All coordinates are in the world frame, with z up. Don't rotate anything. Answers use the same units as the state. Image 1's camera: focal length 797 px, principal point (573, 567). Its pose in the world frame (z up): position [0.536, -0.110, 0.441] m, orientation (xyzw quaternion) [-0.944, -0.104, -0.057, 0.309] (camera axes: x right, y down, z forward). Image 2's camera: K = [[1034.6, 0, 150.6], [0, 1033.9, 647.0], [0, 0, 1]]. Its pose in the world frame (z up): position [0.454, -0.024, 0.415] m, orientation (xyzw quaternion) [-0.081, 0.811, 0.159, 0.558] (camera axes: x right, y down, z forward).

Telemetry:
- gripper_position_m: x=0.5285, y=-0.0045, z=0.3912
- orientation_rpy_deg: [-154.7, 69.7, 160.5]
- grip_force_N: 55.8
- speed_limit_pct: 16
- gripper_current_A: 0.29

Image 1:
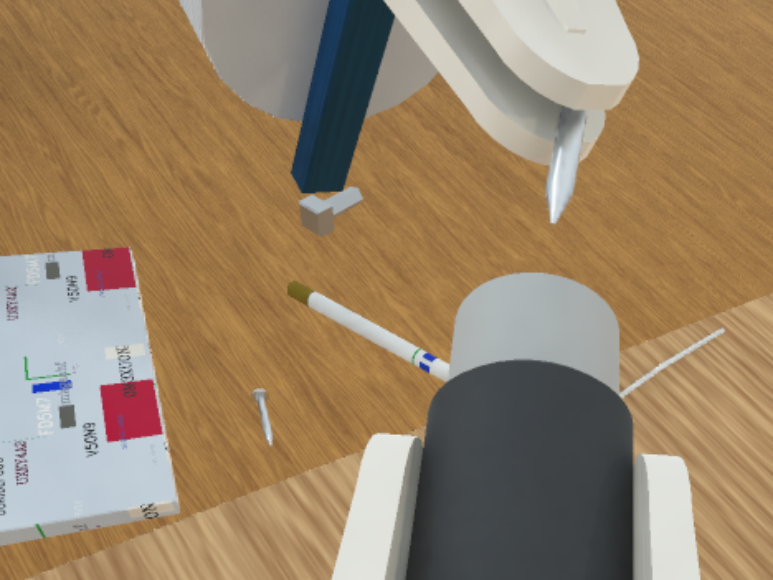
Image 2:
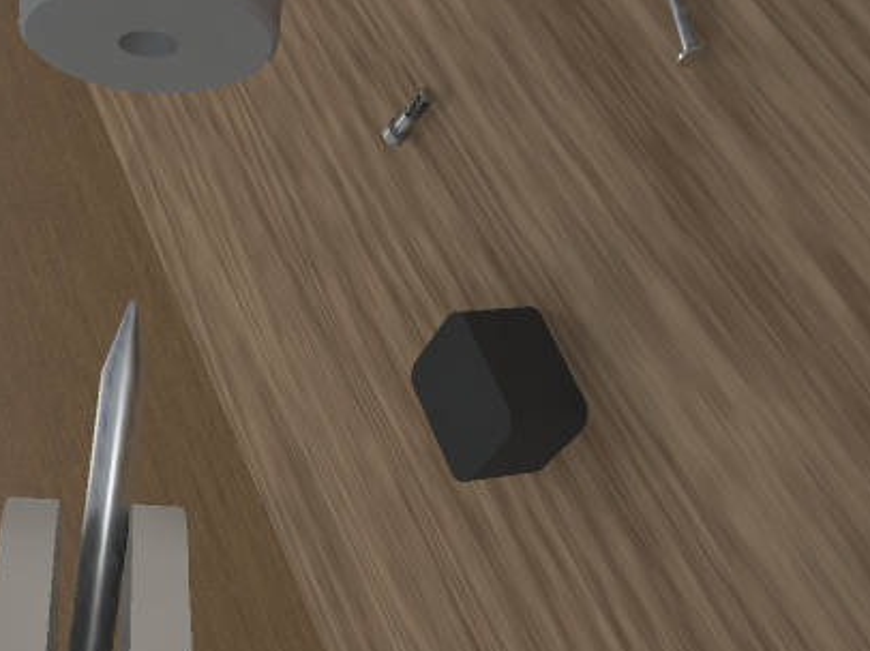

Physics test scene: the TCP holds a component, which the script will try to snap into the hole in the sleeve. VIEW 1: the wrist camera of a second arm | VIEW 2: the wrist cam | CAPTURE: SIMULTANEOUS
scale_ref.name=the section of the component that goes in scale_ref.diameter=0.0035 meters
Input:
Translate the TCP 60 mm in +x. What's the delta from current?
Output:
x=0.0600, y=0.0000, z=0.0000
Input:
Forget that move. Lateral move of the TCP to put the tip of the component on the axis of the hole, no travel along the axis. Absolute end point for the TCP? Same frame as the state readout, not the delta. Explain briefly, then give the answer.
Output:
Now at x=0.5285, y=-0.0045, z=0.3912
Move by x=-0.0009, y=-0.0002, z=0.0003
x: 0.5285 - 0.0009 = 0.5276
y: -0.0045 - 0.0002 = -0.0047
z: 0.3912 + 0.0003 = 0.3915
Final answer: x=0.5276, y=-0.0047, z=0.3915
